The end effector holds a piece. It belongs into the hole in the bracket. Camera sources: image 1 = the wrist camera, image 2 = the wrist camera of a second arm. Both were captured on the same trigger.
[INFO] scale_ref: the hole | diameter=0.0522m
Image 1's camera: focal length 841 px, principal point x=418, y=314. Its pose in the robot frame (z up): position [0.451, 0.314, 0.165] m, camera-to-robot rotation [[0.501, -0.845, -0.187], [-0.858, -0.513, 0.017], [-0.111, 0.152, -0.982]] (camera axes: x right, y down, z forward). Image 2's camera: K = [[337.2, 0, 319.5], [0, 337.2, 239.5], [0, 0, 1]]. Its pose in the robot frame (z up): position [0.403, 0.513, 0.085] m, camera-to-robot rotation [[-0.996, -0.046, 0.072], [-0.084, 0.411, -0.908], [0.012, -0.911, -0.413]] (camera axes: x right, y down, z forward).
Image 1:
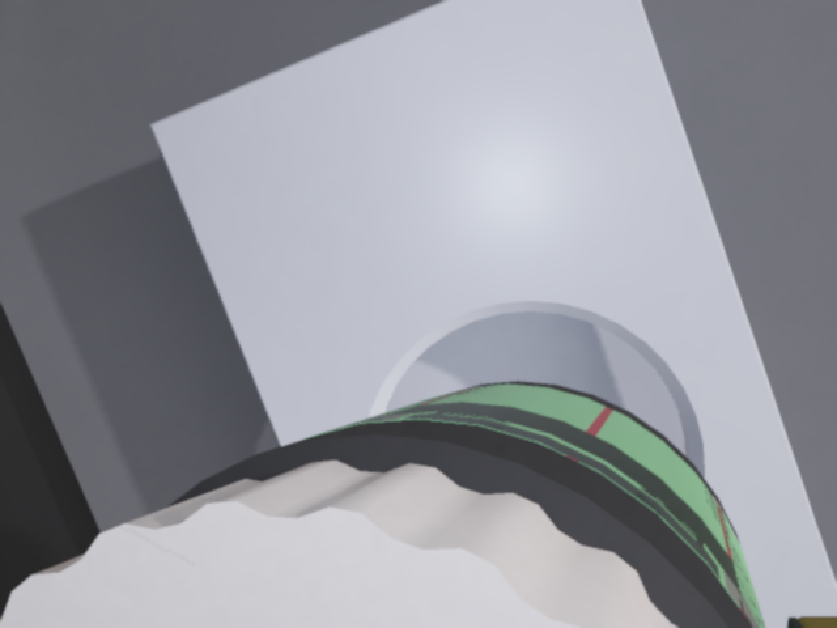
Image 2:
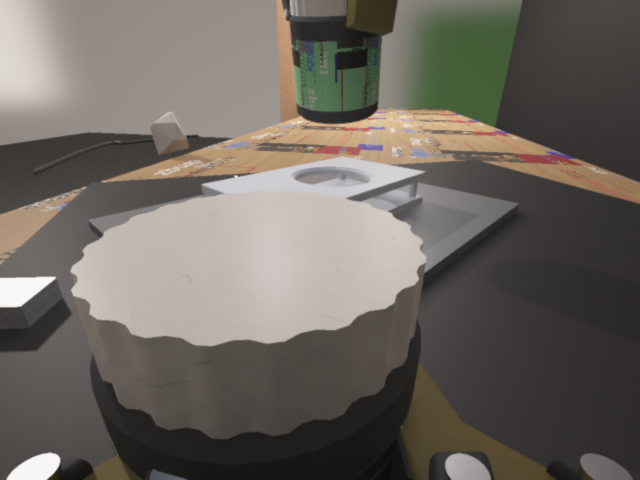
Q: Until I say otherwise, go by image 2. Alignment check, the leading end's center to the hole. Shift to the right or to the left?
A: left

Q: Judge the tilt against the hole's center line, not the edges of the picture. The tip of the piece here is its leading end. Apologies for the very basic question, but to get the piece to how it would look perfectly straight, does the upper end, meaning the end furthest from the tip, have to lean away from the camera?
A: Yes

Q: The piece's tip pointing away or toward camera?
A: away

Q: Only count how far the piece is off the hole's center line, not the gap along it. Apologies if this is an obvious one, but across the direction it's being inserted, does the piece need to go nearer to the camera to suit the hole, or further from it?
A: further

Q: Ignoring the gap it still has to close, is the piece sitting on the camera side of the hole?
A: Yes

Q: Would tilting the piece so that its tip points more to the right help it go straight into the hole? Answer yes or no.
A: no

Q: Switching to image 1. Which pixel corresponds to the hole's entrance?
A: x=529, y=469

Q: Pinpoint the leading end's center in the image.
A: x=524, y=592

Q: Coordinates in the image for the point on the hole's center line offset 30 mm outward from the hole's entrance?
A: x=534, y=545

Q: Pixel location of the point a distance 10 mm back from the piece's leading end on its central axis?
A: x=508, y=621

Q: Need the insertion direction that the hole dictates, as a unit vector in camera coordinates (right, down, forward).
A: [0.11, -0.15, 0.98]

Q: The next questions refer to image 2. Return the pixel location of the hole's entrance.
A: x=332, y=175

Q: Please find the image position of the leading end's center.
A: x=337, y=111

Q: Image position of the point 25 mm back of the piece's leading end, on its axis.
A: x=336, y=67

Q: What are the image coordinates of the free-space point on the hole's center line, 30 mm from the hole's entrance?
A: x=334, y=129

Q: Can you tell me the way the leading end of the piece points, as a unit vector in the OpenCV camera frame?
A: [0.05, 0.79, 0.61]

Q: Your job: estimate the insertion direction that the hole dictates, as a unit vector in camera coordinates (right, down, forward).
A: [-0.01, 0.91, 0.41]

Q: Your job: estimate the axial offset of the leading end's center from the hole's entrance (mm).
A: 40.7

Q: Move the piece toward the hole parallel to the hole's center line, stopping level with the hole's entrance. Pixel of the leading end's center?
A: x=335, y=175

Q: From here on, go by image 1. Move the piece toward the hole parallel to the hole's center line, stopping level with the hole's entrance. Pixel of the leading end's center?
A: x=521, y=475

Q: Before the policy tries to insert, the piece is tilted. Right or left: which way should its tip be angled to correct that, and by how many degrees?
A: Left, 10 degrees
